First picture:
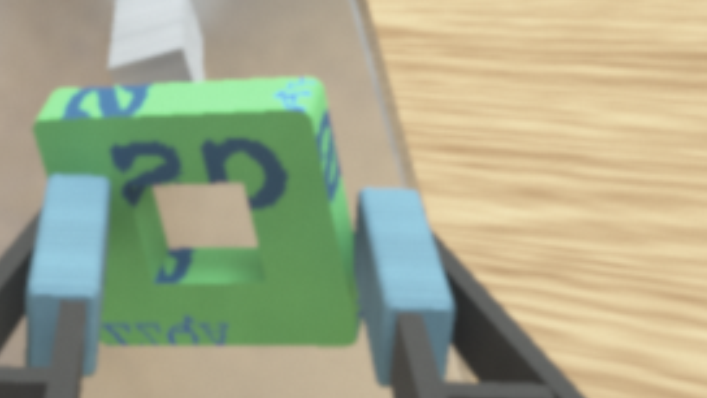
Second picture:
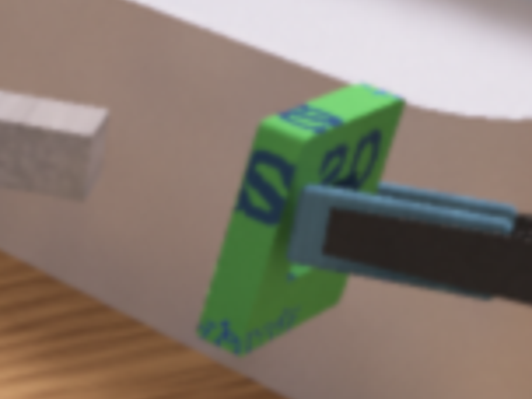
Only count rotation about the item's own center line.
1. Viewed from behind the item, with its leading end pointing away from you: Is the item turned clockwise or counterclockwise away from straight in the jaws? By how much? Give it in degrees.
Counterclockwise, 16 degrees
